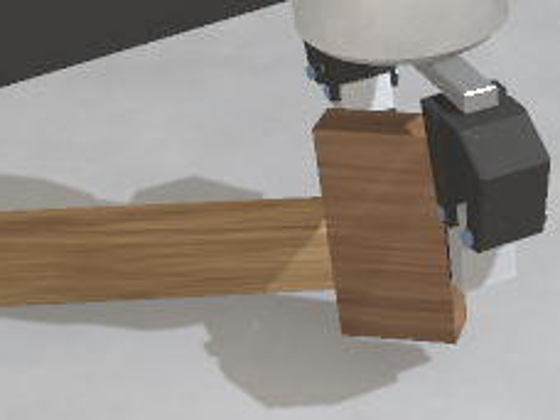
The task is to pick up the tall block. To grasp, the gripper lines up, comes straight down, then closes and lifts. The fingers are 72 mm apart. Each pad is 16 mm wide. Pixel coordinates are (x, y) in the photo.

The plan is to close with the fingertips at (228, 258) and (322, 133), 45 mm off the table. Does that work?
No
